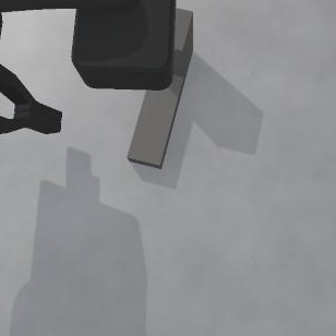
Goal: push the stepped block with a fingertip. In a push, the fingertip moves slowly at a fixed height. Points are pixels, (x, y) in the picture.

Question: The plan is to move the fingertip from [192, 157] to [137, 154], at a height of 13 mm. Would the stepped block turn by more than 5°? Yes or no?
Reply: Yes

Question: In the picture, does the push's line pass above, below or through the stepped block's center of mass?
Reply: Below it

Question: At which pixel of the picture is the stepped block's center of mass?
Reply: [166, 74]

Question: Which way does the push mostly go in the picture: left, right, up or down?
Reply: left
